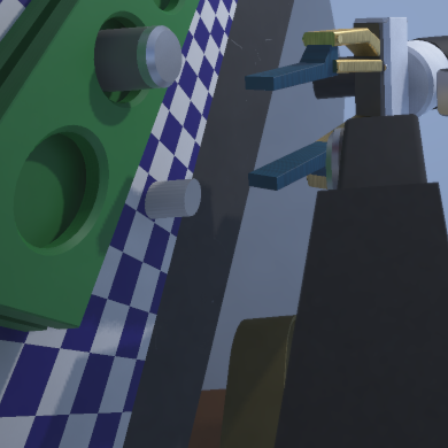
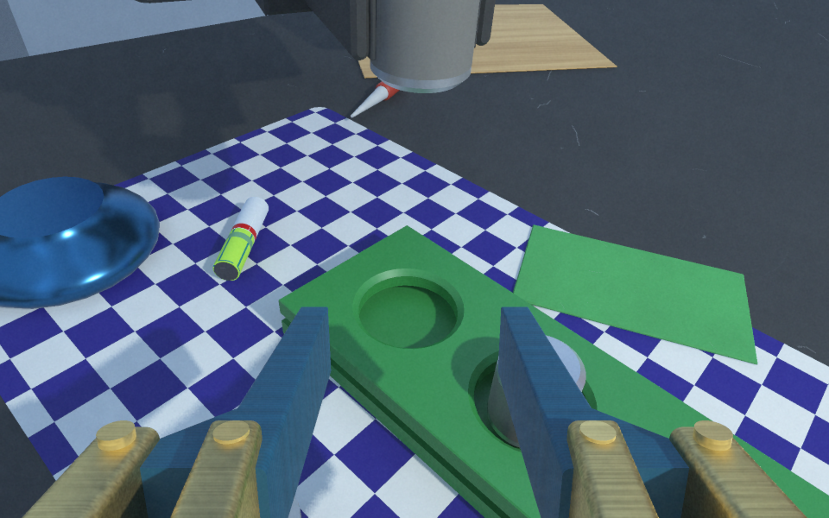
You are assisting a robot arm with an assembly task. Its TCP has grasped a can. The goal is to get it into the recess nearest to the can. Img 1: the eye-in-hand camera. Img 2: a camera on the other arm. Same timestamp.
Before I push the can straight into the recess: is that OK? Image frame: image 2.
Yes. It's lined up and straight, so slide it straight in.
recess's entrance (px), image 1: (67, 187)
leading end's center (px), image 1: (331, 168)
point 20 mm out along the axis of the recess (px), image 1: (131, 182)
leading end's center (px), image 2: (420, 74)
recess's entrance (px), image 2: (408, 305)
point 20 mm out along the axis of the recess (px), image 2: (411, 262)
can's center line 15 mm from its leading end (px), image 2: (423, 11)
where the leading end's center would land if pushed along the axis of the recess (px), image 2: (406, 309)
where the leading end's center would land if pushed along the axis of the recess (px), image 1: (72, 187)
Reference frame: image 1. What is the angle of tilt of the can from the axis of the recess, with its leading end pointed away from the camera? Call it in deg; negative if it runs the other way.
0
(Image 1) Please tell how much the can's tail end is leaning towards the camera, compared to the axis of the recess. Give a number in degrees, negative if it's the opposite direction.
0
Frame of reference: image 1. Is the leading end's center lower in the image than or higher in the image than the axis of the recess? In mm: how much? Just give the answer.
0 mm
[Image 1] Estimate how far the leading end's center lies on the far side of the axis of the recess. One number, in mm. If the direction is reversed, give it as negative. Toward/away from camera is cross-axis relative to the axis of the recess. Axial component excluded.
2
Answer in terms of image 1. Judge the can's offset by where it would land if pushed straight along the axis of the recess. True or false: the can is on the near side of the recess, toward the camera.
False
